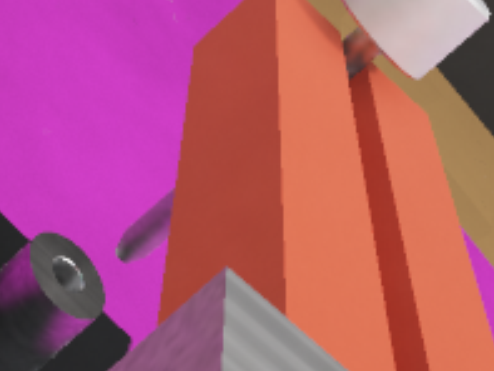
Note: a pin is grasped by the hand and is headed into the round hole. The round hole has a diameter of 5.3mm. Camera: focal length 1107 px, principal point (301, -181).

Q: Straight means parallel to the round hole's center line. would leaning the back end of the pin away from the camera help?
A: no
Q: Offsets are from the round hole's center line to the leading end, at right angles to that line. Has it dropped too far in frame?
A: Yes
